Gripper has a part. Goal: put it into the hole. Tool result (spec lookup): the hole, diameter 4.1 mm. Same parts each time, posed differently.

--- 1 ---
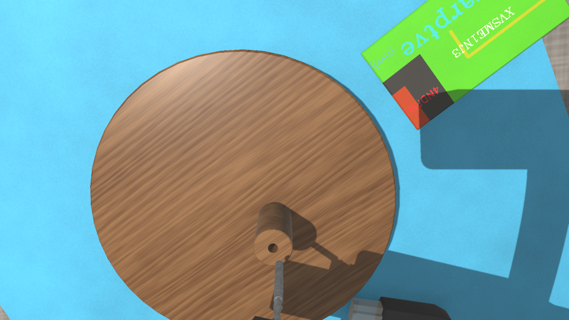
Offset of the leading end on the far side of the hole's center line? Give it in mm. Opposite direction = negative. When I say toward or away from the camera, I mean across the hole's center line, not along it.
+1.9
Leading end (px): (279, 263)
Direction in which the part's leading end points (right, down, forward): [0.00, -0.25, 0.97]
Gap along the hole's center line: 9.3 mm

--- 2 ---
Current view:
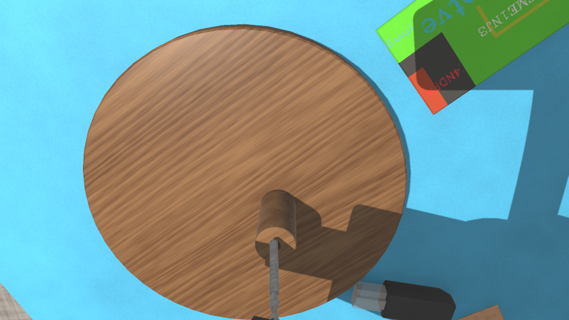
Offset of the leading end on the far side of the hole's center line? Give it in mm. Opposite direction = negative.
-3.3
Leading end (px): (273, 242)
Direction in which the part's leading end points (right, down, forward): [-0.03, -0.48, 0.88]
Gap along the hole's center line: 2.7 mm

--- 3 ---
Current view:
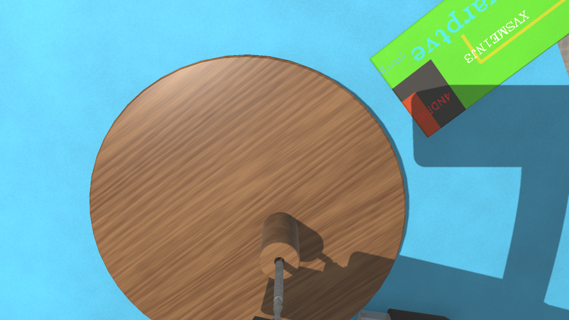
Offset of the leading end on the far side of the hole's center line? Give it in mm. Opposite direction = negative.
0.0
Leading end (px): (279, 263)
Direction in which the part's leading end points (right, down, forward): [0.00, -0.25, 0.97]
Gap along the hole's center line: 1.5 mm

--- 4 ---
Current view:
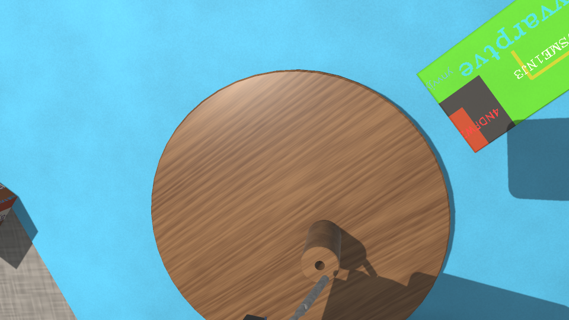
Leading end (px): (325, 278)
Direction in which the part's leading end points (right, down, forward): [0.36, -0.13, 0.92]
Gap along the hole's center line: 11.0 mm

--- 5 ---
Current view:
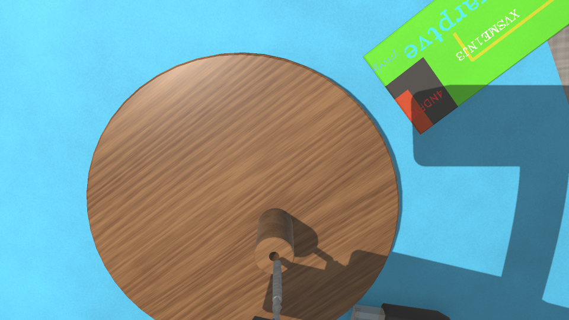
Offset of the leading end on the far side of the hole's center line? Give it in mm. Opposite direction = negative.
+0.4
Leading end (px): (277, 263)
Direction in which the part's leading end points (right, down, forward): [-0.01, -0.26, 0.97]
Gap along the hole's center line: 4.6 mm

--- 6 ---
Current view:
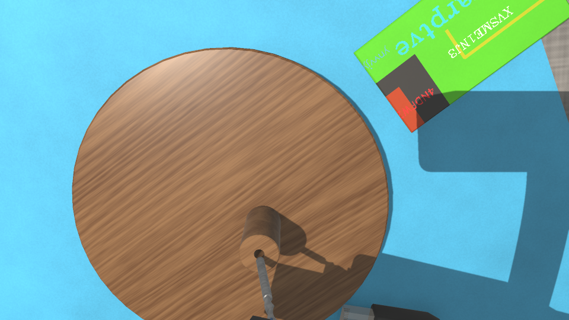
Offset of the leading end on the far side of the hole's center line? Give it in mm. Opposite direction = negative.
+1.1
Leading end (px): (260, 260)
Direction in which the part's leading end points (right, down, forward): [-0.15, -0.28, 0.95]
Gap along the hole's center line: 2.6 mm

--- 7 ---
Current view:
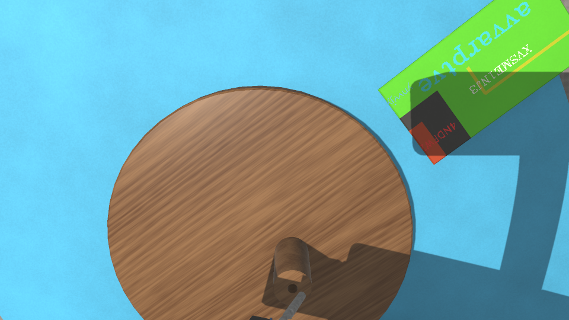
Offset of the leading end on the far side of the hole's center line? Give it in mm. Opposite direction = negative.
-1.4
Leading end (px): (301, 295)
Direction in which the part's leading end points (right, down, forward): [0.20, 0.07, 0.98]
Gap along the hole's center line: 7.8 mm

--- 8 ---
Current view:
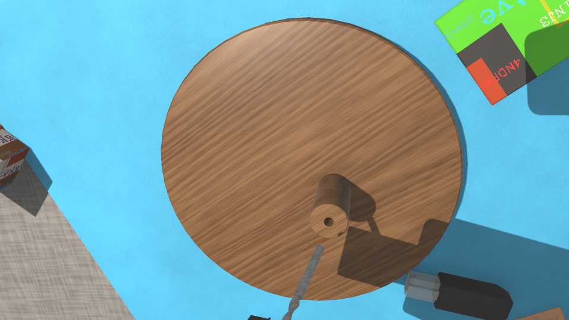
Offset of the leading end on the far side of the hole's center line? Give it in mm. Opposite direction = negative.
+0.7
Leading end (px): (320, 247)
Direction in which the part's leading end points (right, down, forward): [0.35, -0.46, 0.82]
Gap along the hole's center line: 19.1 mm
